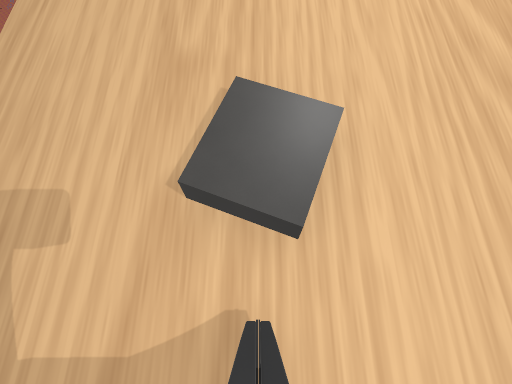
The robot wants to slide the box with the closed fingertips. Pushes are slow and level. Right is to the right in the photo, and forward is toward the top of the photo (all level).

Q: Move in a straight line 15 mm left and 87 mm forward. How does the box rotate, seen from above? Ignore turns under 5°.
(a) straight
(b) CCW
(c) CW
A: c

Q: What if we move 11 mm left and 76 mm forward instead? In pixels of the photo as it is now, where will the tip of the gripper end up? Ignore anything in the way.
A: (239, 191)
